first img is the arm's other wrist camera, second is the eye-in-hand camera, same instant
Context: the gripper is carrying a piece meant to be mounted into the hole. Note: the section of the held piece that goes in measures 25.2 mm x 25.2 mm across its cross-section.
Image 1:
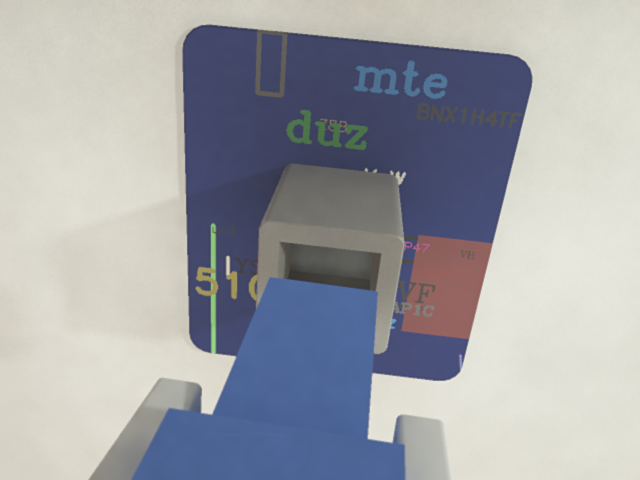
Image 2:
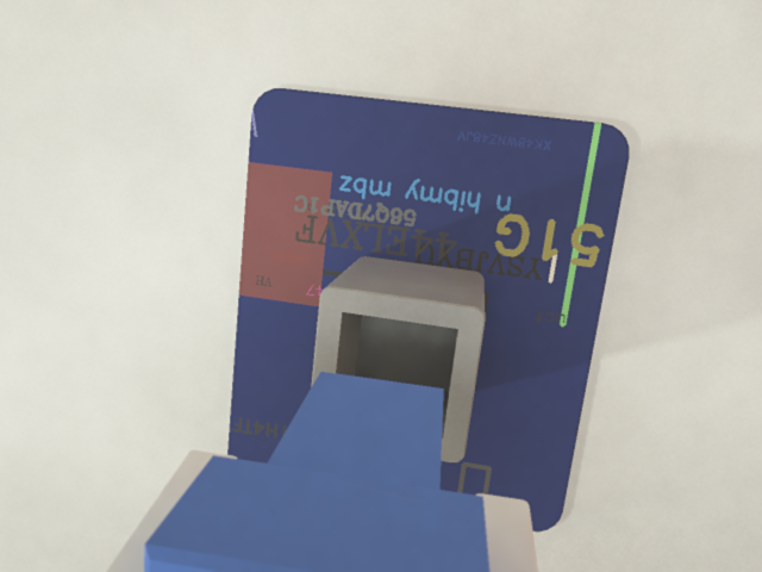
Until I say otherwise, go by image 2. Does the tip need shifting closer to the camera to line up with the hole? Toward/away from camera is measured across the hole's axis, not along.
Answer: Yes

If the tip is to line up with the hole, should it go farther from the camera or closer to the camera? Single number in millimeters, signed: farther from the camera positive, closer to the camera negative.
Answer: -5

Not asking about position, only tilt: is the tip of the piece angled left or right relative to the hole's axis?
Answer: Left

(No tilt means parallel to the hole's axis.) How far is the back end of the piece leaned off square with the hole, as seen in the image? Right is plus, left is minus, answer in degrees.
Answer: 2°
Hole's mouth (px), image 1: (325, 291)
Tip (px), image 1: (319, 329)
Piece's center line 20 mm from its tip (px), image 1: (306, 384)
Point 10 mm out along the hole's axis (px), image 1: (322, 310)
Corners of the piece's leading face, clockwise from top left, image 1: (269, 276), (378, 291), (365, 378), (265, 363)
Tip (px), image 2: (375, 437)
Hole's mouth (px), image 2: (392, 376)
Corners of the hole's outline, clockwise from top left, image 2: (342, 311), (458, 329), (442, 439), (330, 420)
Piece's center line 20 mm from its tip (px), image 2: (362, 484)
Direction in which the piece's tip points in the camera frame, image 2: [0.10, -0.20, 0.97]
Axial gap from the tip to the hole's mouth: 25 mm
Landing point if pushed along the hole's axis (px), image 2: (390, 394)
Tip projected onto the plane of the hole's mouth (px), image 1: (327, 276)

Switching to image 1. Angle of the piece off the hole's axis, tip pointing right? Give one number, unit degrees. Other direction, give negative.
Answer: +2

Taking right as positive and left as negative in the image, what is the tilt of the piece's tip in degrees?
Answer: 2°
